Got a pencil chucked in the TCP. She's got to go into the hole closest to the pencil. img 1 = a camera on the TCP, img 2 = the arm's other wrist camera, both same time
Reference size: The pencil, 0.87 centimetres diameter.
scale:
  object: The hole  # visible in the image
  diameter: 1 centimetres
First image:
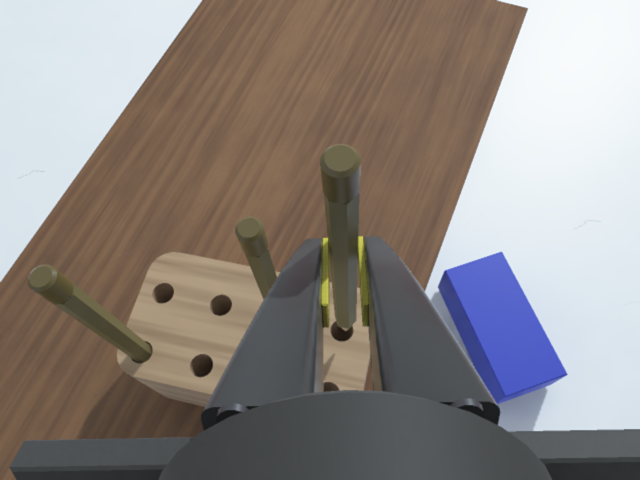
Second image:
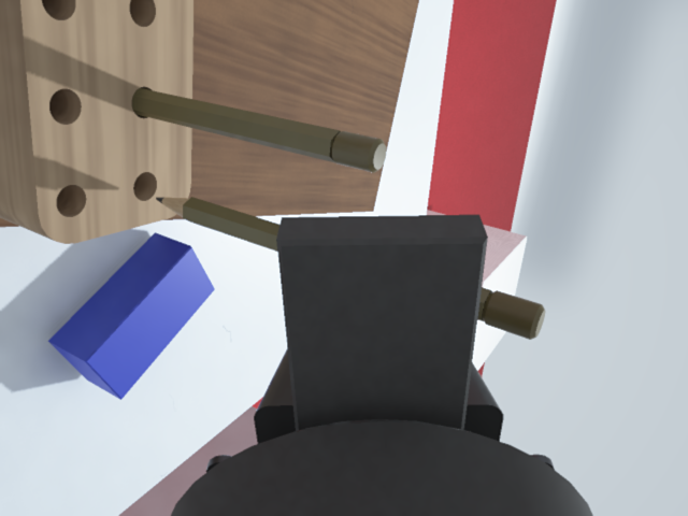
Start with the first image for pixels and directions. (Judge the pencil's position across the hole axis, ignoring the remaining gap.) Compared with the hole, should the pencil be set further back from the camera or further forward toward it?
Further back

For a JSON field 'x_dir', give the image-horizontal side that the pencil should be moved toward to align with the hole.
left
